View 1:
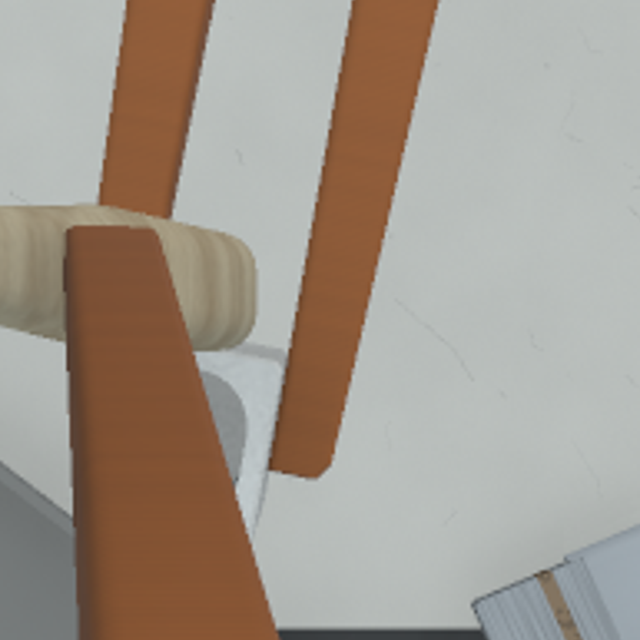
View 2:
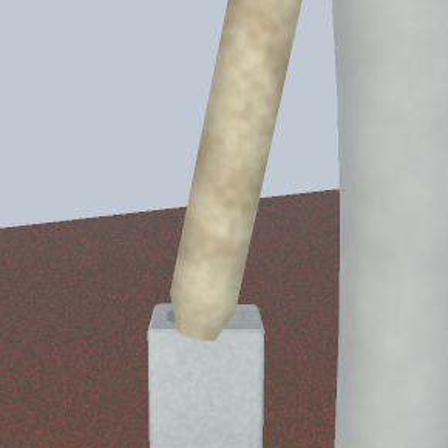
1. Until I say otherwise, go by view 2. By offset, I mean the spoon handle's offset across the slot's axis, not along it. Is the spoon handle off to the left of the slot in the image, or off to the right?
It's off to the left.
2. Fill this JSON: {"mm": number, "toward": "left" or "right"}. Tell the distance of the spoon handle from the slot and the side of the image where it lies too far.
{"mm": 1, "toward": "left"}
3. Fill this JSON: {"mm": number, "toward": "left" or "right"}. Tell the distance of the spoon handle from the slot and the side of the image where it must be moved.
{"mm": 1, "toward": "right"}
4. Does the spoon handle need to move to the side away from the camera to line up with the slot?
Yes
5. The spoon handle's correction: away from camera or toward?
Away from the camera.
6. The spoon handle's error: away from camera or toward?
Toward the camera.
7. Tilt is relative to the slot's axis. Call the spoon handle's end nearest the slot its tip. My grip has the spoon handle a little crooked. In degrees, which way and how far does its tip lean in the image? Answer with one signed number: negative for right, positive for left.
11.6°
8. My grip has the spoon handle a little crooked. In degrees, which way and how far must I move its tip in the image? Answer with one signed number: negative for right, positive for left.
-11.6°
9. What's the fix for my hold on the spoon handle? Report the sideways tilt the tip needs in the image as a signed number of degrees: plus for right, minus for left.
11.6°
